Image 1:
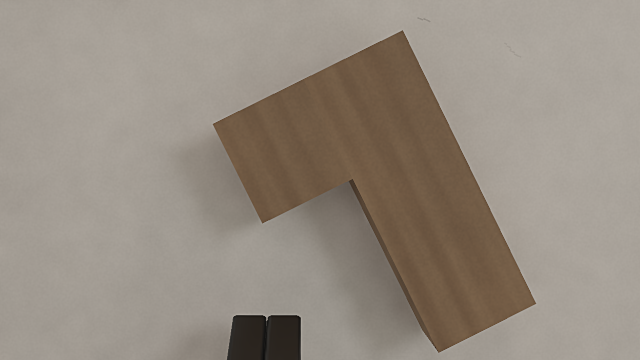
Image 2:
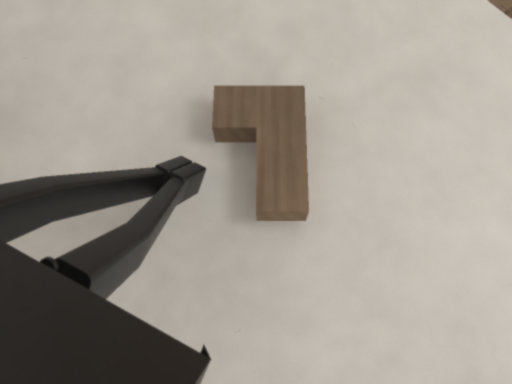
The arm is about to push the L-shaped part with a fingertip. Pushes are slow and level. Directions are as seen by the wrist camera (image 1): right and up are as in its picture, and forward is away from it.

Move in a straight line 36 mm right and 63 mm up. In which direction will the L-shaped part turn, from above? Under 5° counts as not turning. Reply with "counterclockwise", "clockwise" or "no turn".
clockwise
